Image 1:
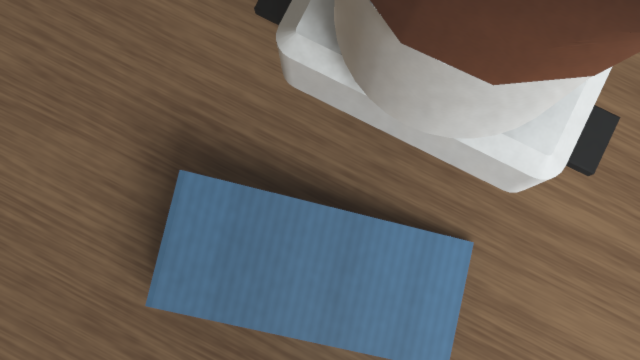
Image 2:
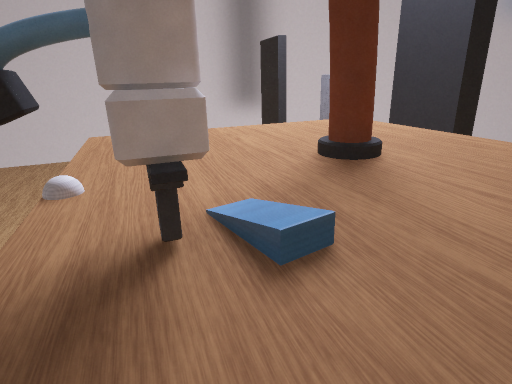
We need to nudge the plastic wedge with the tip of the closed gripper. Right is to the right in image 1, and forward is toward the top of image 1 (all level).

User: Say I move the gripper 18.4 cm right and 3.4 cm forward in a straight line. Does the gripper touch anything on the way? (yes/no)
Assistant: yes
